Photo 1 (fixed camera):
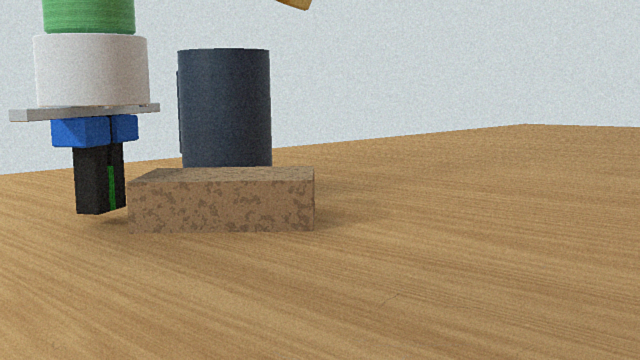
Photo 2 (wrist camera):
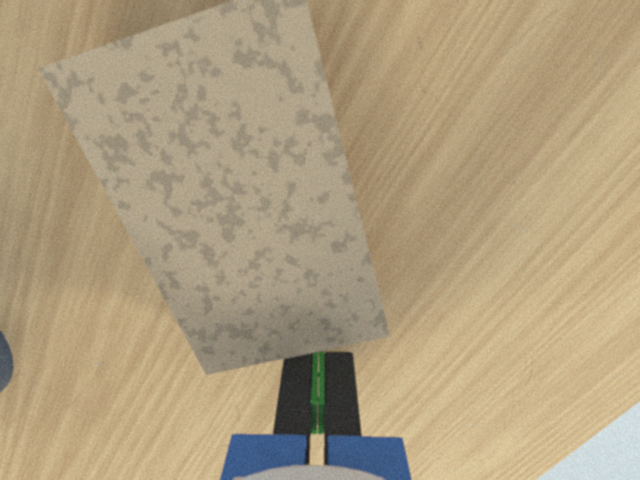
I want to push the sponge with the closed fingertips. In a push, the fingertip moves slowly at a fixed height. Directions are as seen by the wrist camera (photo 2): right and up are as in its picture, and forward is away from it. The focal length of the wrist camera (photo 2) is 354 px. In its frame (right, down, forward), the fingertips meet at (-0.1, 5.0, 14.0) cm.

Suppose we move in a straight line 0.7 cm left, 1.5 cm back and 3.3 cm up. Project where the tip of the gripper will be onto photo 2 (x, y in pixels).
(298, 285)

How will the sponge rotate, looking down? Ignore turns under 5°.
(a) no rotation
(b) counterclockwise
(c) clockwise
a

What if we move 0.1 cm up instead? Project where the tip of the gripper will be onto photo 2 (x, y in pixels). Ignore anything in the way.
(318, 362)
